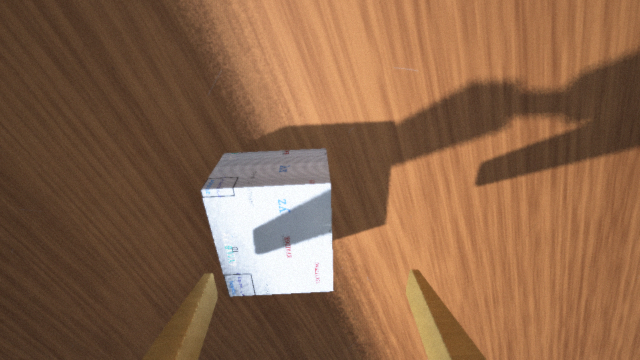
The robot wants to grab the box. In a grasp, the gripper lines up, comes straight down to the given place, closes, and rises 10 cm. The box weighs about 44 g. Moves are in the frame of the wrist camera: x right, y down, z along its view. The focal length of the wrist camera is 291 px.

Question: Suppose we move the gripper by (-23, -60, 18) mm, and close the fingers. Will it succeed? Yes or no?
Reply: Yes
